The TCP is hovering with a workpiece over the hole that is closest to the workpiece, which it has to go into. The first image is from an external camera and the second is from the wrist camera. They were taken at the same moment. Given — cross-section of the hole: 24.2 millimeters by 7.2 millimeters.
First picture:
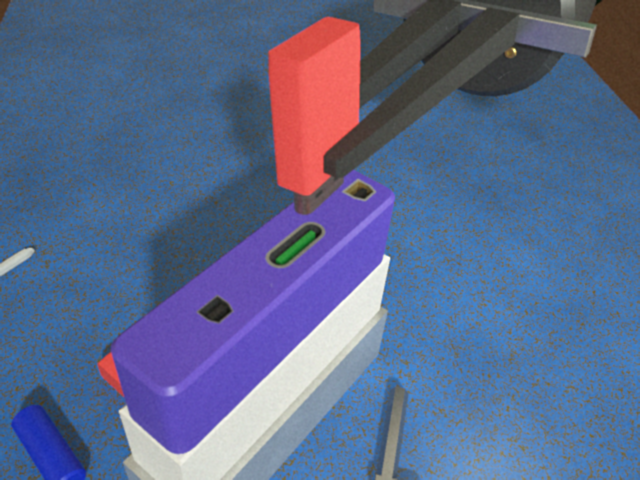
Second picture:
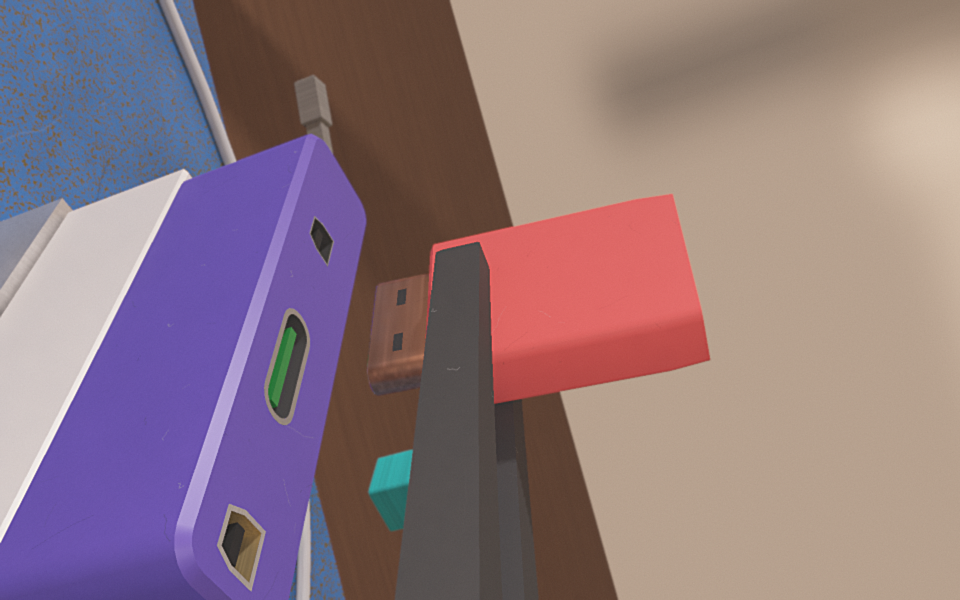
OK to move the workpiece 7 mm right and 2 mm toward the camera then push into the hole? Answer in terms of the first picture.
No. That move goes the wrong way. Swing the workpiece's rear end 5° right and 4° toward the camera, pivoting on its tip. Turn it 4° clockwise, as seen from its rear end. Shift the workpiece 7 mm left and 2 mm toward the camera. Then guide it straight in.

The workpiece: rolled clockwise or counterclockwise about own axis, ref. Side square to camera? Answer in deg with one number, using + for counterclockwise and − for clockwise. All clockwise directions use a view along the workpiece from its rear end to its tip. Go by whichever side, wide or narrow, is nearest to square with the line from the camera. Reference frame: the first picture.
-35
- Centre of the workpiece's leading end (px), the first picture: (319, 195)
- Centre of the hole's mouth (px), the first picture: (296, 244)
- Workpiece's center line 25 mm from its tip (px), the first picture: (317, 127)
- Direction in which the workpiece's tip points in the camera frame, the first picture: [0.02, 0.76, 0.65]
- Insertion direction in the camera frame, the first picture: [-0.06, 0.72, 0.69]
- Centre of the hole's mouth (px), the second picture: (288, 364)
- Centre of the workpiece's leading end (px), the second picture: (378, 337)
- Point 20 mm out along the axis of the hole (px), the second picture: (387, 334)
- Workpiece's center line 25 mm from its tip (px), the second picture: (521, 308)
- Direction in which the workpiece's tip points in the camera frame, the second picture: [-0.96, 0.20, 0.20]
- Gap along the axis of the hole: 21 mm
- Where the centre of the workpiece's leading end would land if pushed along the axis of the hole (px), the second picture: (270, 370)
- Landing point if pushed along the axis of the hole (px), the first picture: (316, 241)

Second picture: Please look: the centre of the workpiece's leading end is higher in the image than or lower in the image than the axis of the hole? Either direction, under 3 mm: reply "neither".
neither
